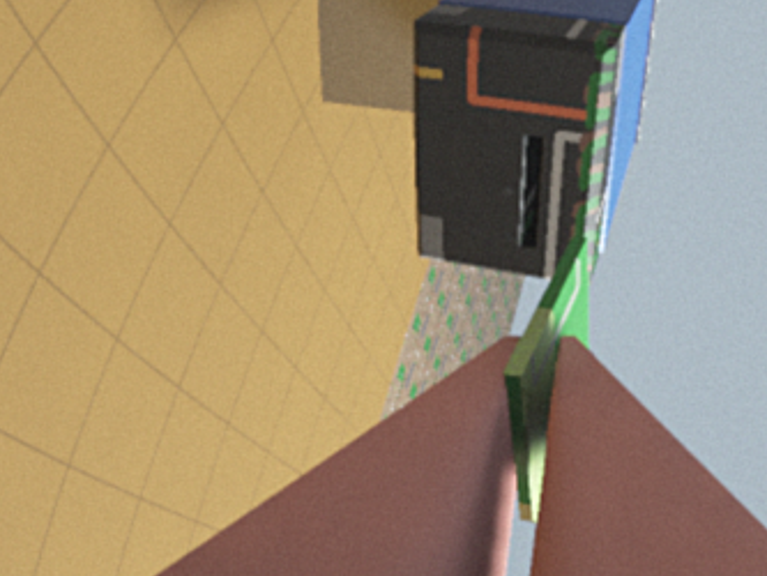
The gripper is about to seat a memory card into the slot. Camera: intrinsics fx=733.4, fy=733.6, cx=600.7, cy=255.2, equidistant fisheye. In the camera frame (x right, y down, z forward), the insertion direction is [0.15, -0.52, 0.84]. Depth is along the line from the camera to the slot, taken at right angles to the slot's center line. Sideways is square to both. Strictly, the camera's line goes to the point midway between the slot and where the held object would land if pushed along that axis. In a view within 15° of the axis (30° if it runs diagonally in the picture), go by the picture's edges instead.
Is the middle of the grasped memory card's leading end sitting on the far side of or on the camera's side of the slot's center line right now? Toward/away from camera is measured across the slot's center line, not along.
Camera's side
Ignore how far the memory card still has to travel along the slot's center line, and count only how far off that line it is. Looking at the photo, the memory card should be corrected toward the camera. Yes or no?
No
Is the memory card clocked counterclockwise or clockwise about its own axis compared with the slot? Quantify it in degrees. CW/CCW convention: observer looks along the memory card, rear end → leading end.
Counterclockwise, 7°
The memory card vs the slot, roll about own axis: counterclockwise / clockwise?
Counterclockwise
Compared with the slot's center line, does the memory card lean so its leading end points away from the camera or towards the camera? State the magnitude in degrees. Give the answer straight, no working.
Away, 2°
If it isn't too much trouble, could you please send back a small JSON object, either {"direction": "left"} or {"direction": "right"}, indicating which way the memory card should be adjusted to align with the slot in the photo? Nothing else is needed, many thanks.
{"direction": "left"}
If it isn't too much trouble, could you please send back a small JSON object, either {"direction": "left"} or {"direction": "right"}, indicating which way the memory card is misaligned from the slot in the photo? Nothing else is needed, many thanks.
{"direction": "right"}
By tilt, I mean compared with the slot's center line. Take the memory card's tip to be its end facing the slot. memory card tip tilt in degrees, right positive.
4
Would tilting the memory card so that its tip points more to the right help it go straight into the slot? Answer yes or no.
no
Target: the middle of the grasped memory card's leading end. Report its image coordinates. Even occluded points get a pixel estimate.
(581, 307)
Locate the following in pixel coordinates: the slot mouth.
(530, 194)
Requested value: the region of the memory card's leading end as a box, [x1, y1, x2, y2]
[573, 235, 589, 372]
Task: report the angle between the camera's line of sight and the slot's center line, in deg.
31°
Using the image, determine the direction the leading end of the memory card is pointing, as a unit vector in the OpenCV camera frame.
[0.20, -0.47, 0.86]
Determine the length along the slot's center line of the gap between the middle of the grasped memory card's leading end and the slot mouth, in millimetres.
39.6 mm
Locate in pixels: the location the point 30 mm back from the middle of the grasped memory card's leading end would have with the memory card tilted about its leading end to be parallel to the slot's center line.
(537, 455)
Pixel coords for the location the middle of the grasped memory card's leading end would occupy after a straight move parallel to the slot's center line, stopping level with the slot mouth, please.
(617, 189)
